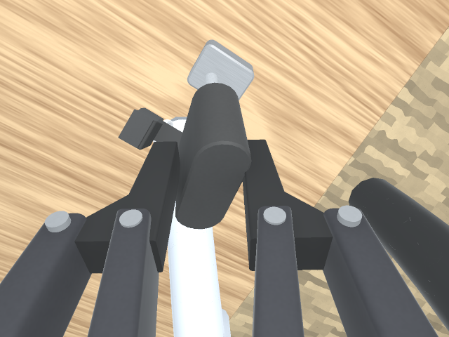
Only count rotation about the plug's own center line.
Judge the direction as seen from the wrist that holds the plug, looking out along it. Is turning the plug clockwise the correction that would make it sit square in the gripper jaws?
no

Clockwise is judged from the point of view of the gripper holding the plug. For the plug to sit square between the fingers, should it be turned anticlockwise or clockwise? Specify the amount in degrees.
anticlockwise, 19 degrees
